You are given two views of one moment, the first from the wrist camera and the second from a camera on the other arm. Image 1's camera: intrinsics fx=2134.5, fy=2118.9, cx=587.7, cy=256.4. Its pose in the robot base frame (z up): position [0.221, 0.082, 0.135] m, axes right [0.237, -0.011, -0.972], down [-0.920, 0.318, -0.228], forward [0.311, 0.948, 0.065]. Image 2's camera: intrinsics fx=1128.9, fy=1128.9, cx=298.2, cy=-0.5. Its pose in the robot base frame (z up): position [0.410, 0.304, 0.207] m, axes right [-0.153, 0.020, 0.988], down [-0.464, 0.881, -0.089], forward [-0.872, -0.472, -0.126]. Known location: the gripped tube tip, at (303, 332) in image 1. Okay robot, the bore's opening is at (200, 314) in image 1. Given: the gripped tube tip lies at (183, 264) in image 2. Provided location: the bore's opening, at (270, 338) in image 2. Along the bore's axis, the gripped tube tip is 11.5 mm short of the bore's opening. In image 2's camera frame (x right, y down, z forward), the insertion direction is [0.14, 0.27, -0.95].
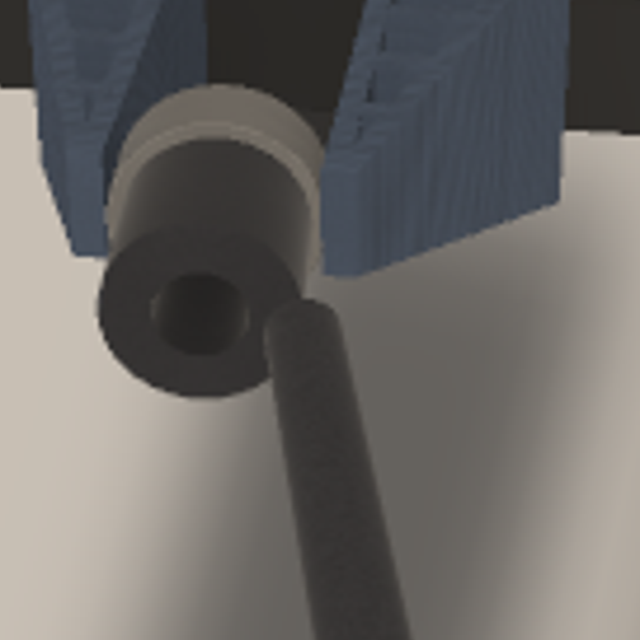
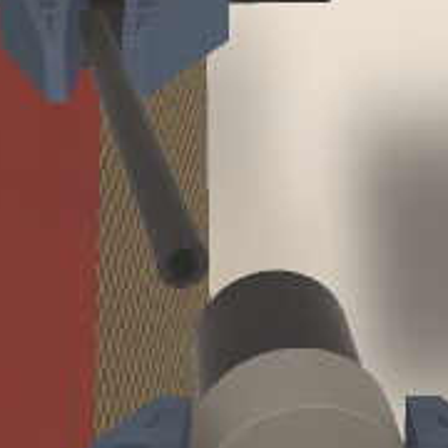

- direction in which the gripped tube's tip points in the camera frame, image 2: [0.28, 0.26, -0.93]
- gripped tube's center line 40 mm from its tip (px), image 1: (355, 602)
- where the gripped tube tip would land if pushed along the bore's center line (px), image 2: (187, 310)
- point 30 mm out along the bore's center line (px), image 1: (168, 493)
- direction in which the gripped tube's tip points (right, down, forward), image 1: [-0.21, -0.46, 0.86]
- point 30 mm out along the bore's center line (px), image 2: (247, 227)
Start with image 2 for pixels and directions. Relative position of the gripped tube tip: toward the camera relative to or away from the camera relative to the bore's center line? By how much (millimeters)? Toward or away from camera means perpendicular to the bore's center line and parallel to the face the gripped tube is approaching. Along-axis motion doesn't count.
toward, 5.9 mm
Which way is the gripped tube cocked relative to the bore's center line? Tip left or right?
right
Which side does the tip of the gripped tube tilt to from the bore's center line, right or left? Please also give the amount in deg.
right, 8°
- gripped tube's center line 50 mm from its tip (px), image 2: (130, 126)
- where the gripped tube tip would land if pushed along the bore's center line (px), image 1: (308, 272)
